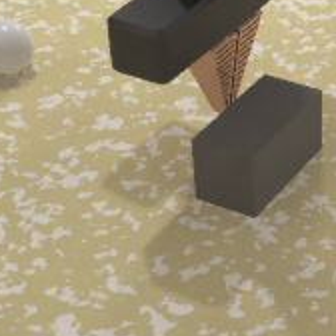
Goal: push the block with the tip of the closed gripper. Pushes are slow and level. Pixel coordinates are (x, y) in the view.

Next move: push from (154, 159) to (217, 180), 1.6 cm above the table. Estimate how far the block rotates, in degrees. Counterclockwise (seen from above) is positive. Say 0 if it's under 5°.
23
